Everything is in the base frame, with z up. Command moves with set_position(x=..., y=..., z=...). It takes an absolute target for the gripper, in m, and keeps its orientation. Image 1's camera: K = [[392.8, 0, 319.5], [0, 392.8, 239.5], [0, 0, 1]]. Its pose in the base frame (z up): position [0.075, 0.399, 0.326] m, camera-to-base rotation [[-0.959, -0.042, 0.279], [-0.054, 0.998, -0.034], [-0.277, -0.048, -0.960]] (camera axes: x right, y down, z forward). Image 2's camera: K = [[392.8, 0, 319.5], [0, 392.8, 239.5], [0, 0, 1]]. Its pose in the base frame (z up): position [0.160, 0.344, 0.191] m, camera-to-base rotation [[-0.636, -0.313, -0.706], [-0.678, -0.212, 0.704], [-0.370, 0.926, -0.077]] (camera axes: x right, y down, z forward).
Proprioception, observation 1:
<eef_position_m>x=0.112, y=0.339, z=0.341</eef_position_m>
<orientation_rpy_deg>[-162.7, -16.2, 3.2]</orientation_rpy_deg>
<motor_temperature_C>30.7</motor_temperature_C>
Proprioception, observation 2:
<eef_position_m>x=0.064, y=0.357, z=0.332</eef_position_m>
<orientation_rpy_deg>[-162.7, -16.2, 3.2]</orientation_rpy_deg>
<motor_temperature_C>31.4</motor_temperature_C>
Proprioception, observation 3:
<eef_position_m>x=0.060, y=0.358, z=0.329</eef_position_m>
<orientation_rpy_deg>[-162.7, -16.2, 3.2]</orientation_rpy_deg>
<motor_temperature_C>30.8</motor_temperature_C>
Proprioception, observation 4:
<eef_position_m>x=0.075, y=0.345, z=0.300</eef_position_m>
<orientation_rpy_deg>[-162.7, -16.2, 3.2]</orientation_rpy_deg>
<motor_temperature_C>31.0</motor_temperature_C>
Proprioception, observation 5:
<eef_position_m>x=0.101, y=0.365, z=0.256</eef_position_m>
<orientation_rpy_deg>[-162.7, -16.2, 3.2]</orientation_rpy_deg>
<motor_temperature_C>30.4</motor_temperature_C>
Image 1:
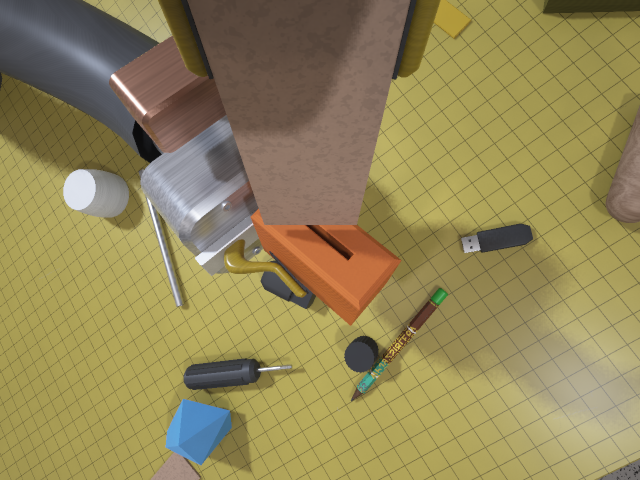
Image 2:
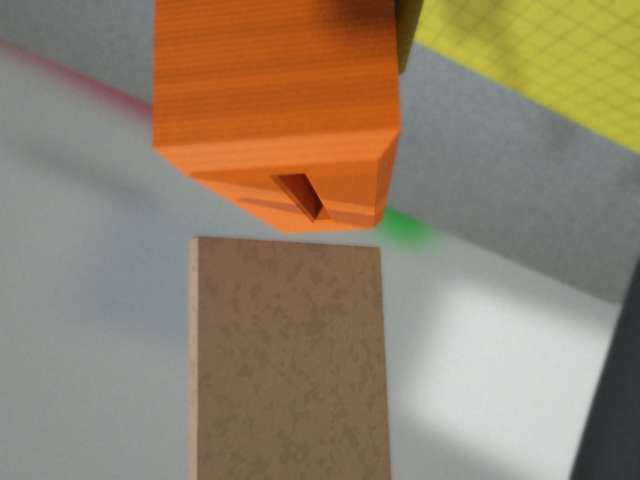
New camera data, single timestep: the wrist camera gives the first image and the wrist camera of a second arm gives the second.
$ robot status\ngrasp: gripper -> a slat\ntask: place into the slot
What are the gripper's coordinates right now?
x=0.101, y=0.365, z=0.256

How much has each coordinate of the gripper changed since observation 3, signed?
x=0.041, y=0.007, z=-0.073

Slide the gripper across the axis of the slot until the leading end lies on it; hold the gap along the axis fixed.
set_position(x=0.099, y=0.365, z=0.255)
